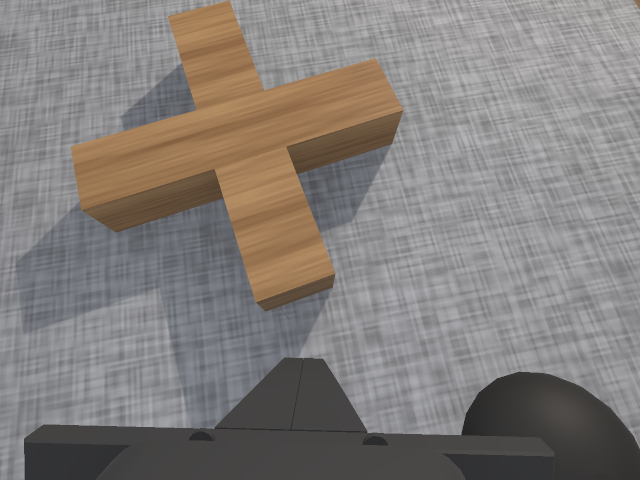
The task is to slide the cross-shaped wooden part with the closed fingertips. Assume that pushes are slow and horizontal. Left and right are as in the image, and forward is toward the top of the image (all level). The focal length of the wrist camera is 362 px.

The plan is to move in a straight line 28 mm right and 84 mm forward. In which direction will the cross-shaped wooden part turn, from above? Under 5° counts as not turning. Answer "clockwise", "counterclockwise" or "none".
counterclockwise
